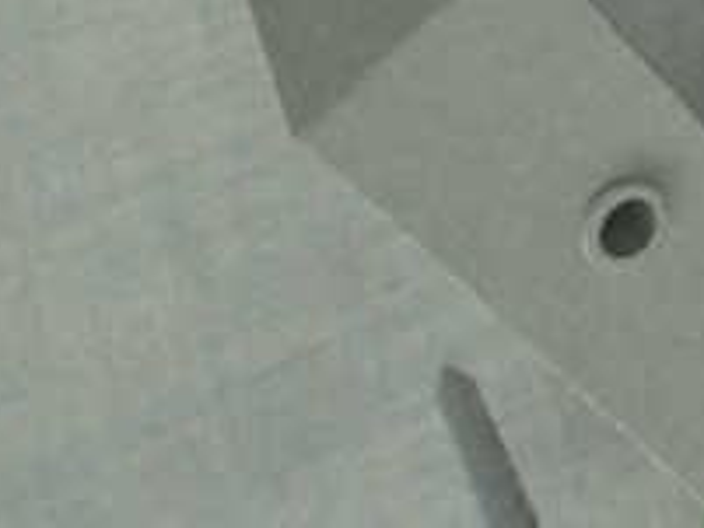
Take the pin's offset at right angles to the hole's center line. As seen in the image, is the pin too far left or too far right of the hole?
Too far left
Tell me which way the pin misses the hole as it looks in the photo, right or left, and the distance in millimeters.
Left, 19 millimeters
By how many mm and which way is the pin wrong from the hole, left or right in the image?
19 mm left
